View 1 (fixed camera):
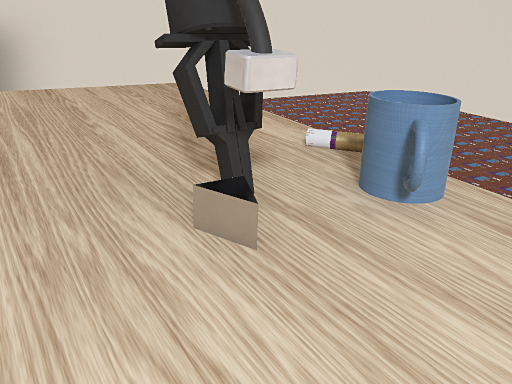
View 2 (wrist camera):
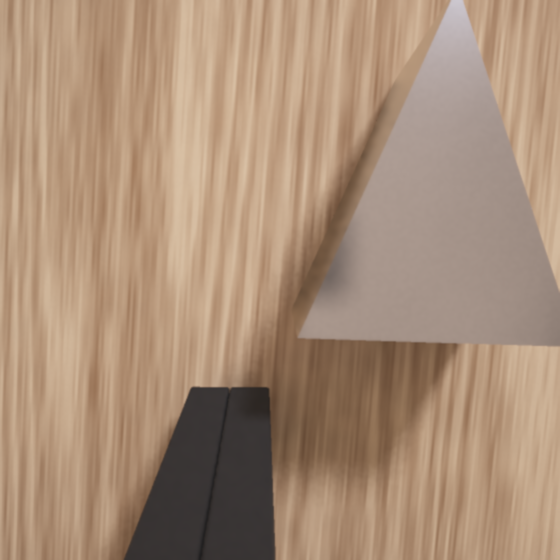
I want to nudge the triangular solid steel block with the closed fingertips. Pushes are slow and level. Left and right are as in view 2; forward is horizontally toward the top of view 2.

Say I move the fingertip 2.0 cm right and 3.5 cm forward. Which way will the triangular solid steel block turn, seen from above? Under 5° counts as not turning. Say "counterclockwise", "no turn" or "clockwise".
clockwise

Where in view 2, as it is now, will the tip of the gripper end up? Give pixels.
[323, 263]

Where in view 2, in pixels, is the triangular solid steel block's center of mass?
[410, 233]
